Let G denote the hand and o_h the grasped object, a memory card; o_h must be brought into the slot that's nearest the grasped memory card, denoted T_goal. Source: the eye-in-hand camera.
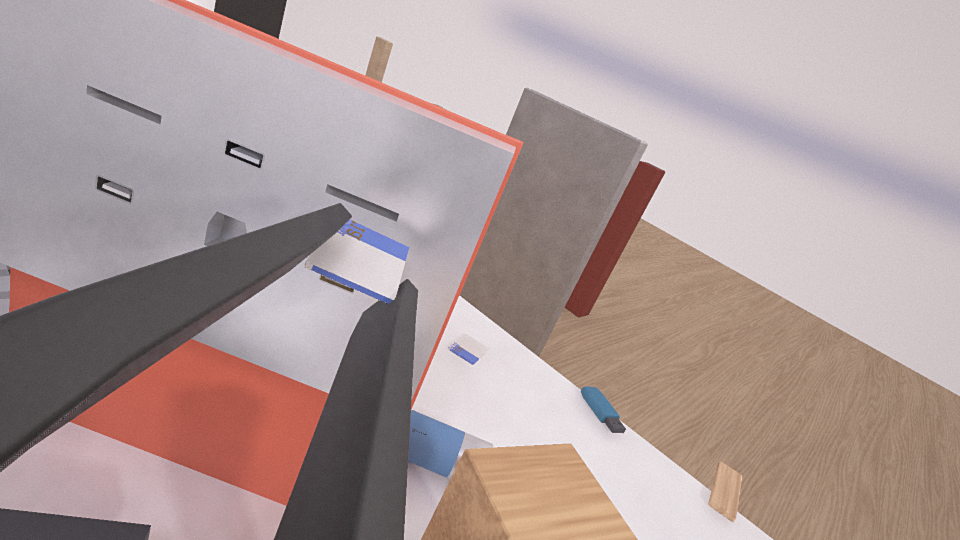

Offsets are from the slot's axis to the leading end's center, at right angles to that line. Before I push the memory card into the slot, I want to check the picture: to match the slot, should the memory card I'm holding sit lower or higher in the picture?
higher
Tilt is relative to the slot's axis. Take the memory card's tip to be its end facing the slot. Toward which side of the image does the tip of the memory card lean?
Left
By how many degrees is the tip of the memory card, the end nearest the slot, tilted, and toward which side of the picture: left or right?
7° to the left
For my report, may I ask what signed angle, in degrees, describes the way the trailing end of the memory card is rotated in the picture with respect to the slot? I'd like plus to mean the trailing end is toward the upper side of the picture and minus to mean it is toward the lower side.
-7°
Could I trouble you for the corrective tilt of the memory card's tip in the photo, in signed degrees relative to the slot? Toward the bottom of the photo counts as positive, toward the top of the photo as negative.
+7°
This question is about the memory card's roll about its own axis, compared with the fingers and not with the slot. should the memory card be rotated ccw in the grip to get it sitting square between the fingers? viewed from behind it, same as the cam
no
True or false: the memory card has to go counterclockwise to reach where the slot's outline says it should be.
True.
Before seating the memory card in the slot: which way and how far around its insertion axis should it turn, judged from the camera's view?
counterclockwise 7°
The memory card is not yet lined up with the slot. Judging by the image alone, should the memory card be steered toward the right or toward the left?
Toward the left
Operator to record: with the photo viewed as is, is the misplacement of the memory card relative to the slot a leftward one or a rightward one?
Rightward
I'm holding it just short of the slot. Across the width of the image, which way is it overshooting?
To the right.
